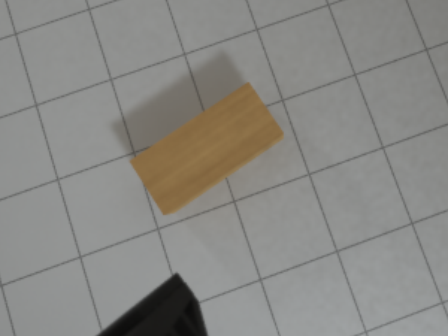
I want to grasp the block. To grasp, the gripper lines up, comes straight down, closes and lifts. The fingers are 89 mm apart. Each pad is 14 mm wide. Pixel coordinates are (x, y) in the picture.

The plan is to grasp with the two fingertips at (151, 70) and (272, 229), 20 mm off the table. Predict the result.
It's held firmly, and lifts cleanly.
